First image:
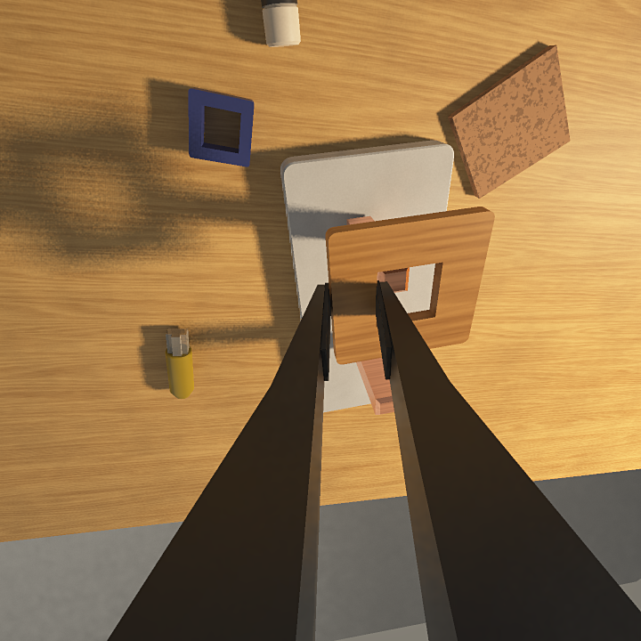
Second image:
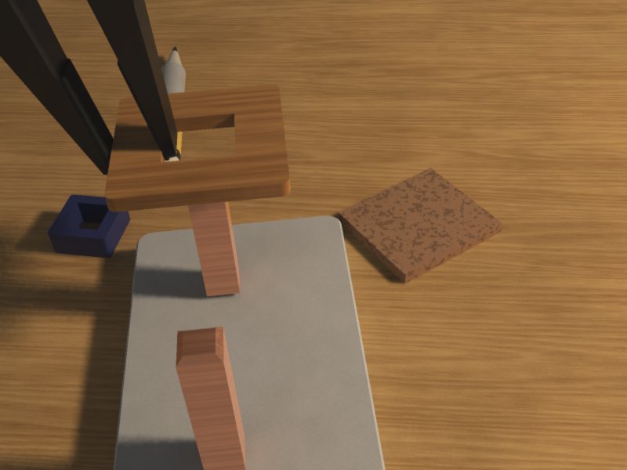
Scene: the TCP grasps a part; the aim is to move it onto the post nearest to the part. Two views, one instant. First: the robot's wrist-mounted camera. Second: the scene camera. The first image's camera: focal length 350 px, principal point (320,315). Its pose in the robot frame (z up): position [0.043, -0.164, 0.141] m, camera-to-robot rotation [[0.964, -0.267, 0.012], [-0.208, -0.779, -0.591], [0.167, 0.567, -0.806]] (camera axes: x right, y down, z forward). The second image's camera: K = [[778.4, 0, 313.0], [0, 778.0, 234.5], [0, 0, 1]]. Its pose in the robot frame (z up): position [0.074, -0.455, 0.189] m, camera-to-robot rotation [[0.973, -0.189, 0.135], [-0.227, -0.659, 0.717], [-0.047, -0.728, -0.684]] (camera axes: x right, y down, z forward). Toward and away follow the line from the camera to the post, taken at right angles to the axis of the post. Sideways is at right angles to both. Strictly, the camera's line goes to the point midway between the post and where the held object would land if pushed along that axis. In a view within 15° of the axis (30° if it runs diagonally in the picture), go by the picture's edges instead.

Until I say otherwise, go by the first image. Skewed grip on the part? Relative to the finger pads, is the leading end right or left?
Left
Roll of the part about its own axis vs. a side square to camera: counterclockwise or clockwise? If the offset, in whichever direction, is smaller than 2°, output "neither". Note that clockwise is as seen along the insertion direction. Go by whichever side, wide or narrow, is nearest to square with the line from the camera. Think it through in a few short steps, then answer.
Across its leading end, its midline runs from (329,300) to (472,277)
Square to the camera, that would run from (343,330) to (468,242)
So it's rolled about 32° clockwise
Answer: Clockwise
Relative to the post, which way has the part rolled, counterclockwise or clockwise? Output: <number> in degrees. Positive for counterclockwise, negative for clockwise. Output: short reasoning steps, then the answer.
Across its leading end, its midline runs from (329,300) to (472,277)
Matched to the post, that would run from (329,300) to (472,277)
So it's rolled about 0°
Answer: 0
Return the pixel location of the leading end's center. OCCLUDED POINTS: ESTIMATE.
(402,288)
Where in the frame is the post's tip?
(395,282)
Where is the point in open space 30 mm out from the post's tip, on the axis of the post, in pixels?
(426,327)
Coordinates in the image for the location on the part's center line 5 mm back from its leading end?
(407,295)
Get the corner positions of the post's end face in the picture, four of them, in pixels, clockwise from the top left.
(384,274), (406,270), (405,289), (384,293)
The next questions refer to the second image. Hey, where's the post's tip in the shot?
(202,167)
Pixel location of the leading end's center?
(200,150)
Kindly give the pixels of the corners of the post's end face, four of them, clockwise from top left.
(189,160), (214,158), (215,174), (188,176)
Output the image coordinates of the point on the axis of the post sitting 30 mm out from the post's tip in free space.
(188,92)
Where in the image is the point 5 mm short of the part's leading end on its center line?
(198,138)
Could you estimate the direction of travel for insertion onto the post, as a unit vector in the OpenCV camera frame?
[0.05, 0.73, 0.68]
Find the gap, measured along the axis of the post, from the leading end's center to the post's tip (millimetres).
6.6
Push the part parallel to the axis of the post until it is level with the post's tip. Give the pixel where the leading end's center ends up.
(203,165)
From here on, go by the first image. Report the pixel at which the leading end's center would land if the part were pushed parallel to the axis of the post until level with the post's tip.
(396,280)
